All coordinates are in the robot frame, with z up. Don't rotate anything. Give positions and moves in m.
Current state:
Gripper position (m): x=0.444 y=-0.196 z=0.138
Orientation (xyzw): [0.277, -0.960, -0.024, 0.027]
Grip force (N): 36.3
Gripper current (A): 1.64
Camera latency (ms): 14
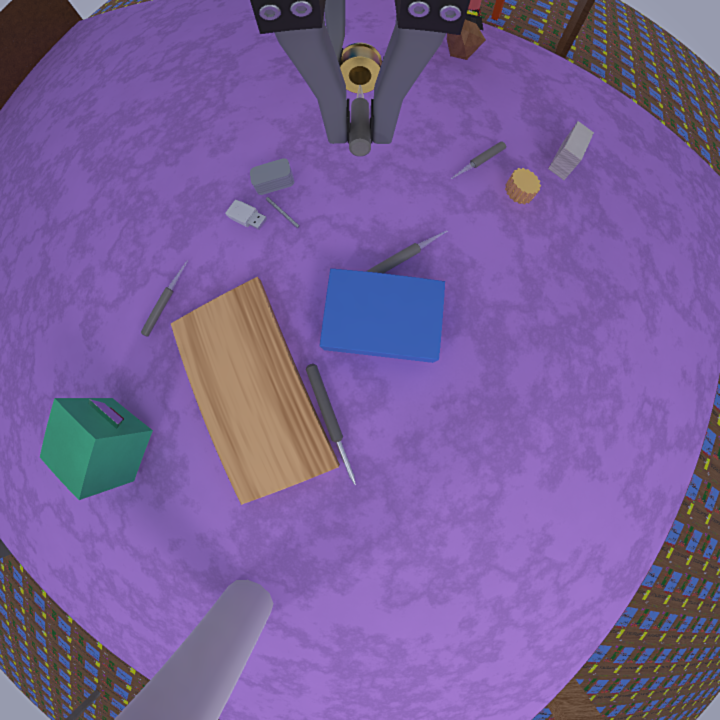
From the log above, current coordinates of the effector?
x=0.444 y=-0.196 z=0.138
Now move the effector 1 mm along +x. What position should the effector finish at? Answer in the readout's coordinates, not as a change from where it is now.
x=0.445 y=-0.196 z=0.138
